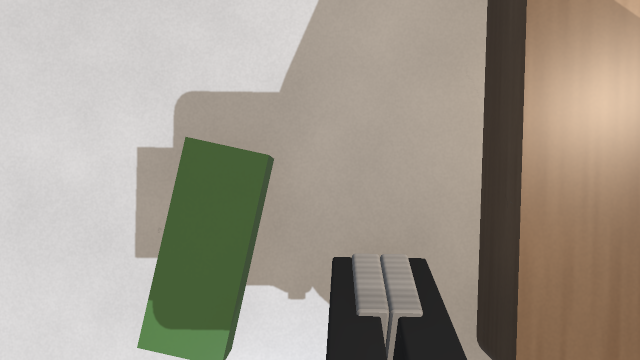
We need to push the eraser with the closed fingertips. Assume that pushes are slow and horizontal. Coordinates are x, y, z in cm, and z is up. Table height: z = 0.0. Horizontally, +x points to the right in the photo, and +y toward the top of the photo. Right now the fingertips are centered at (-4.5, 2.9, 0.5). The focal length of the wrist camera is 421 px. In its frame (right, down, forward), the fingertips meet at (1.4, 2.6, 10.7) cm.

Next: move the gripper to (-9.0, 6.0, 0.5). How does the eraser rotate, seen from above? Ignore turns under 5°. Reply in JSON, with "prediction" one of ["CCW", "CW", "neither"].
{"prediction": "CCW"}

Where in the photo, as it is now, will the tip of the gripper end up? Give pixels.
(200, 162)

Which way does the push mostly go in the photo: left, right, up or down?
left

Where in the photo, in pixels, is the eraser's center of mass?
(209, 247)

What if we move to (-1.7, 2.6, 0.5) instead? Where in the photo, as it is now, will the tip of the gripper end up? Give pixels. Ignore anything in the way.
(485, 294)

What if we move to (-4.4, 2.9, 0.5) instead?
(380, 284)
